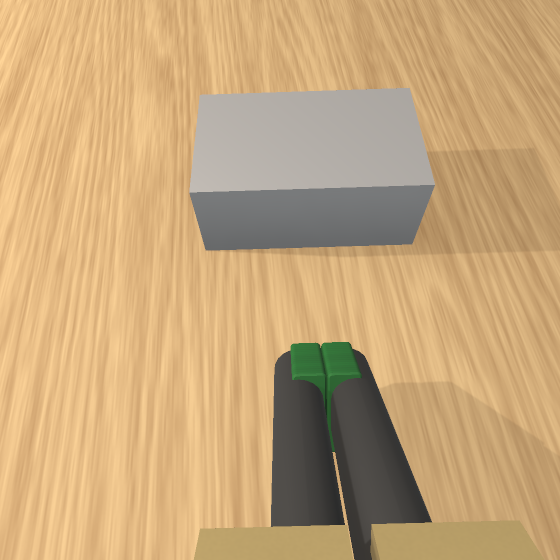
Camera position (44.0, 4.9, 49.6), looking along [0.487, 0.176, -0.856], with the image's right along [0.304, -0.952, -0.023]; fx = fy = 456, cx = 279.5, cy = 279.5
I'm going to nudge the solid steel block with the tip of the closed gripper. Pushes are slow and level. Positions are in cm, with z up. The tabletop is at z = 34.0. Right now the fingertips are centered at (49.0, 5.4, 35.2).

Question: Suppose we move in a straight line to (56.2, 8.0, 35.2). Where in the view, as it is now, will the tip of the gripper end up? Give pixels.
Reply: (304, 198)

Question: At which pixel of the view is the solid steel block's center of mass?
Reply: (306, 170)

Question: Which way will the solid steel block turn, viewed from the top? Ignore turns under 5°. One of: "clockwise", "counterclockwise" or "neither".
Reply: neither

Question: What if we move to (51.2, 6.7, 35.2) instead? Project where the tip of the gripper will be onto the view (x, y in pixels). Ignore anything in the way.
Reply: (302, 310)

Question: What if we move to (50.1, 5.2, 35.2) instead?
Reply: (335, 347)
